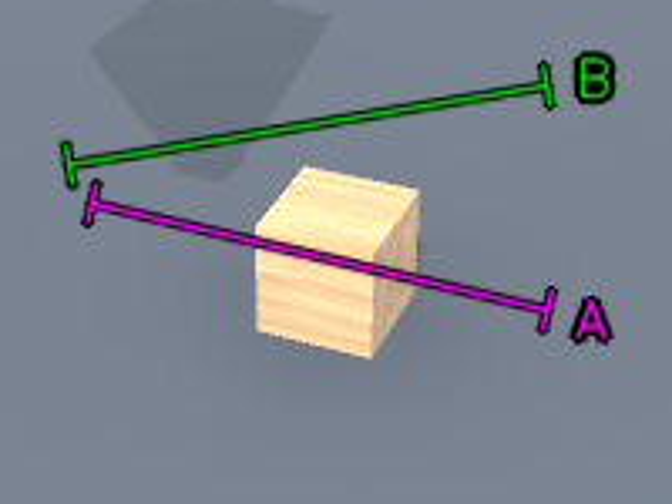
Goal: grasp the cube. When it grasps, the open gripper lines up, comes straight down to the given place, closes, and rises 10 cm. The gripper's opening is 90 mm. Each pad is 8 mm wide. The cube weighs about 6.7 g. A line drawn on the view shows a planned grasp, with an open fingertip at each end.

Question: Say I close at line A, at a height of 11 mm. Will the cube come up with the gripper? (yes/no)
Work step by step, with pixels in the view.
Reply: Open fingertips: (92, 203) and (547, 310)
Way in: clear.
The fingers overlap it by 11 mm from their tips.
Width at the pads: 22 mm
Once gripped, the pads press on it head-on.
Weight: about 6.7 g
Center of mass: (337, 261), 0 mm horizontally from the middle of where it's gripped
The pads can hold that.
Answer: yes
